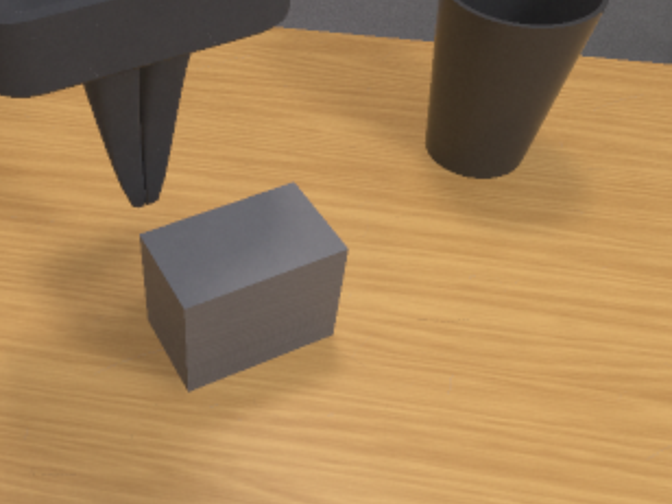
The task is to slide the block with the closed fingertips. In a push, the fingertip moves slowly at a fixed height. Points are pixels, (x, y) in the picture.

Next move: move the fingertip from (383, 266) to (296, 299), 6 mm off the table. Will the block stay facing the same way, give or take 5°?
Yes.

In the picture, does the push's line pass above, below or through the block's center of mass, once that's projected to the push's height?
Through it

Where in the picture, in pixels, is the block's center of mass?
(241, 287)

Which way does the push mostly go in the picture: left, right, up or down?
left
